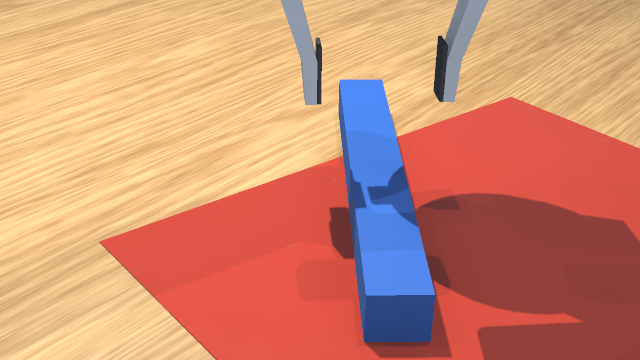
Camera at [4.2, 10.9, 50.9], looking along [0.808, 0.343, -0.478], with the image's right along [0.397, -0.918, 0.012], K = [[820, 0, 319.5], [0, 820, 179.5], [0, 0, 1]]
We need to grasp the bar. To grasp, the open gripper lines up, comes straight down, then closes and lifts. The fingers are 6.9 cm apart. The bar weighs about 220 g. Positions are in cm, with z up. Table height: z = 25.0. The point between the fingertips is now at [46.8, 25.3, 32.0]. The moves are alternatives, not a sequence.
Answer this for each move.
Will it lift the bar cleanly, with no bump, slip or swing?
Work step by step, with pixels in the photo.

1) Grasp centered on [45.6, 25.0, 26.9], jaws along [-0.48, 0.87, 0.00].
Open fingertips: [314, 185] and [427, 181]
Their height above the table: 1.9 cm
Way in: clear.
The fingers overlap it by 0.9 cm from their tips.
Width at the pads: 3.3 cm
Once gripped, the pads press on it about 5° from head-on.
Weight: about 220 g
Center of mass: [374, 181], 1.2 cm horizontally from the middle of where it's gripped
The pads can hold that.
Answer: Yes.

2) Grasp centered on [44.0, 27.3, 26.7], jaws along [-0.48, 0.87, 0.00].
Open fingertips: [270, 192] and [383, 187]
Their height above the table: 1.7 cm
Way in: a finger hits the bar at [385, 166].
Answer: No.

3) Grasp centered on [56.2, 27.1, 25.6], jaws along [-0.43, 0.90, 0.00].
Open fingertips: [347, 129] and [442, 129]
Their height above the table: 0.6 cm
Way in: a finger hits the bar at [346, 107].
Answer: No.

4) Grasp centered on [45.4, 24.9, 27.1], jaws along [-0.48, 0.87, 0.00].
Open fingertips: [314, 184] and [428, 180]
Their height above the table: 2.1 cm
Way in: clear.
The fingers overlap it by 0.7 cm from their tips.
Width at the pads: 3.3 cm
Once gripped, the pads press on it about 5° from head-on.
Weight: about 220 g
Center of mass: [374, 181], 1.4 cm horizontally from the middle of where it's gripped
The pads can hold that.
Answer: Yes.

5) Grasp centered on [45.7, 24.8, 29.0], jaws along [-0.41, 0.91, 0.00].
Open fingertips: [319, 151] and [435, 151]
Their height above the table: 4.0 cm
Way in: clear.
Between the pads: nothing. They close 1.2 cm short of it.
Answer: No.

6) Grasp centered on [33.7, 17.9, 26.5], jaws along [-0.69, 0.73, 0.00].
Open fingertips: [358, 350] and [492, 319]
Their height above the table: 1.5 cm
Way in: clear.
Between the pads: nothing. They close 0.2 cm to the side of it.
Answer: No.
